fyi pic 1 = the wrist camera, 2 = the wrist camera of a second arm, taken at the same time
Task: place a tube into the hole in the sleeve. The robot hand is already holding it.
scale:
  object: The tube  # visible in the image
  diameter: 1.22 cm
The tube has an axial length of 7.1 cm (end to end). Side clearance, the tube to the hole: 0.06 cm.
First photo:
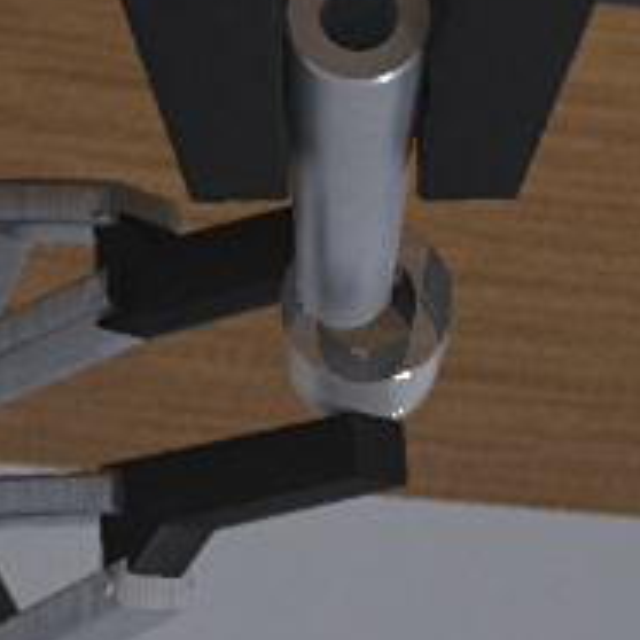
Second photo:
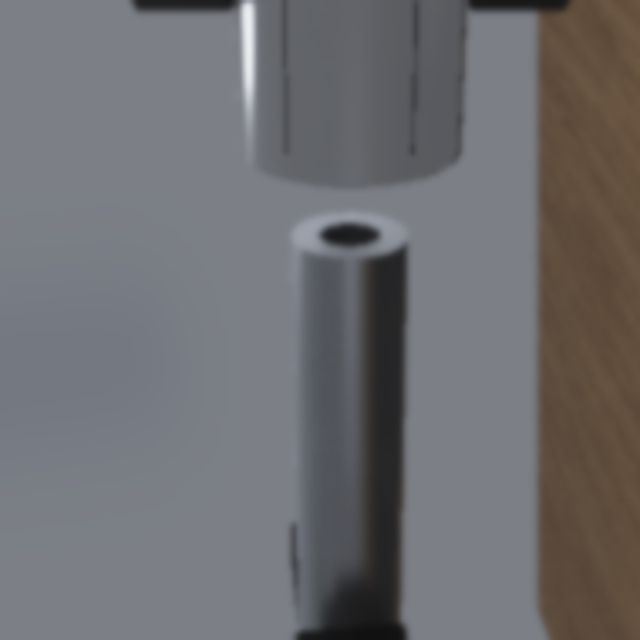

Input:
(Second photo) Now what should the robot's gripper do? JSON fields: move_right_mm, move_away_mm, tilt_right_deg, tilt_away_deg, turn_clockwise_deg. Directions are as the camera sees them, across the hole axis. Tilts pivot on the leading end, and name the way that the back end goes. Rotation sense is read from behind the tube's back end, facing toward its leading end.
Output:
{"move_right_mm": -0.1, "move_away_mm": 3.1, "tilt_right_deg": 0, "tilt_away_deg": 0, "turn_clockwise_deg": 0}
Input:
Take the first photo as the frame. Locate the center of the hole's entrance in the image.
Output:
(366, 300)
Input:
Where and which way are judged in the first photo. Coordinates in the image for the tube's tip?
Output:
(344, 282)
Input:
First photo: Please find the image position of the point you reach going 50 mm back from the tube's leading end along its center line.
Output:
(352, 120)
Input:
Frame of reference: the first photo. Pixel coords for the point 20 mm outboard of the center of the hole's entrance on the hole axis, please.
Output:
(370, 251)
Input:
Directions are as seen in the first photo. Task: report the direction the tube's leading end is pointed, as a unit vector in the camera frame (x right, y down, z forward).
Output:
[0.00, 0.17, 0.98]
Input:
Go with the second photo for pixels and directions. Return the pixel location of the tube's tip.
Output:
(349, 234)
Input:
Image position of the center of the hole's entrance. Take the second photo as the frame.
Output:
(349, 150)
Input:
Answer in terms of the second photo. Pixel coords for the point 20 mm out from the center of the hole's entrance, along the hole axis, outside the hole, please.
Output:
(348, 323)
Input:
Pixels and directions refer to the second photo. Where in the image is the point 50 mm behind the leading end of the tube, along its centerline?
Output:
(349, 622)
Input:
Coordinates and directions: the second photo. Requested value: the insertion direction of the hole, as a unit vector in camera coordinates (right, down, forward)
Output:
[0.00, -0.91, -0.41]
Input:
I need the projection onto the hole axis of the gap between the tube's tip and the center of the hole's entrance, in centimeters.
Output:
0.8 cm
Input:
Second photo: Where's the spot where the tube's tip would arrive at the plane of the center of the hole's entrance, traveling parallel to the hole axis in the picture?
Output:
(350, 160)
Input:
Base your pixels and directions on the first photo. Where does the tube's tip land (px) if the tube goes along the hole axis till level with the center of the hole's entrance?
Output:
(343, 300)
